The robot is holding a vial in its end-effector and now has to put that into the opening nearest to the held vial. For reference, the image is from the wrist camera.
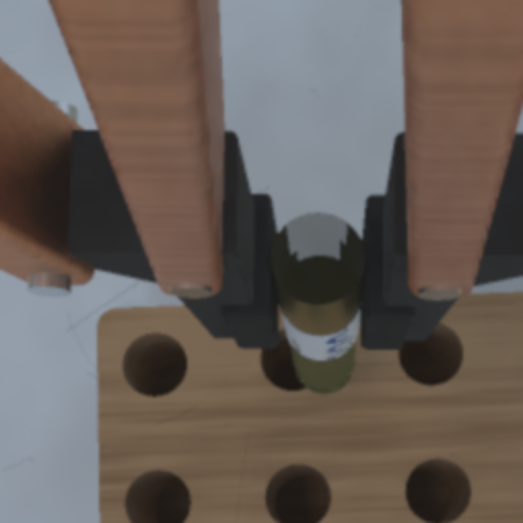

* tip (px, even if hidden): (324, 365)
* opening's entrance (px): (293, 359)
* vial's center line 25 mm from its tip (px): (323, 340)
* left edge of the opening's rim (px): (260, 359)
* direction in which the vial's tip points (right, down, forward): [0.00, 0.12, 0.99]
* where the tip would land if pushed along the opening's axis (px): (324, 365)
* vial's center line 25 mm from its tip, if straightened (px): (323, 340)
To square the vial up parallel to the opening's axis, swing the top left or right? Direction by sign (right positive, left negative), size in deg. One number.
0
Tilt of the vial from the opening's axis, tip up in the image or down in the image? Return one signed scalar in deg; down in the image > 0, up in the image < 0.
0
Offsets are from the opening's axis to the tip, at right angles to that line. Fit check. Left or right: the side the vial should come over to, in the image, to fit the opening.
Left
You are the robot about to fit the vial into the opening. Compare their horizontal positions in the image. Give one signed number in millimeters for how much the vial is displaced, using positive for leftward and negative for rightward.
-6.4 mm
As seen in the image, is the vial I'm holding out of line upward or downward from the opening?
downward
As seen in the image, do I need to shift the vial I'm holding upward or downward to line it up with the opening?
upward
